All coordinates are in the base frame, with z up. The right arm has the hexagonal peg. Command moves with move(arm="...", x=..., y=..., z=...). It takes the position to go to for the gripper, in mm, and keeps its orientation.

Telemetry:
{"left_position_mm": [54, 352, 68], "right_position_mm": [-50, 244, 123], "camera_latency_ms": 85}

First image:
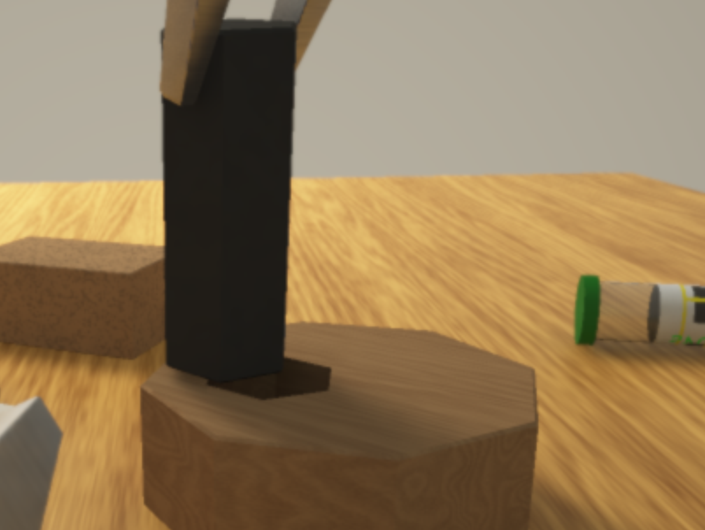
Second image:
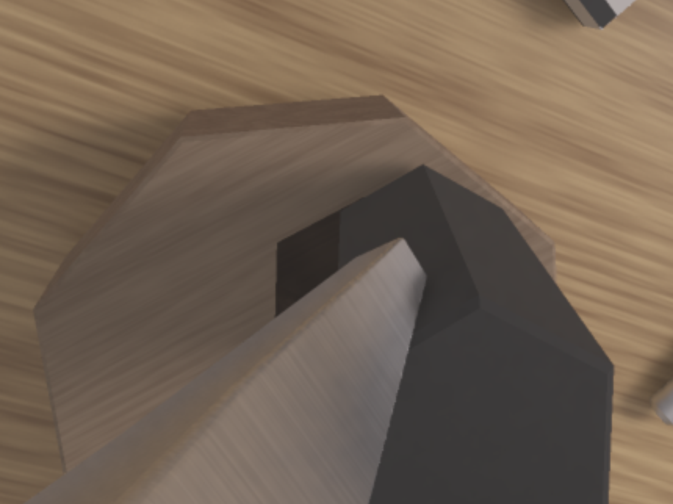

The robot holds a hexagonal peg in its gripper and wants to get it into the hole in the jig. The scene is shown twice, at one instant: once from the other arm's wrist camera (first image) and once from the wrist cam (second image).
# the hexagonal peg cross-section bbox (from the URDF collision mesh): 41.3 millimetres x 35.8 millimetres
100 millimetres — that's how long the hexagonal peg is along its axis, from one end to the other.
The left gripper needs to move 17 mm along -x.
move(arm="left", x=37, y=352, z=68)
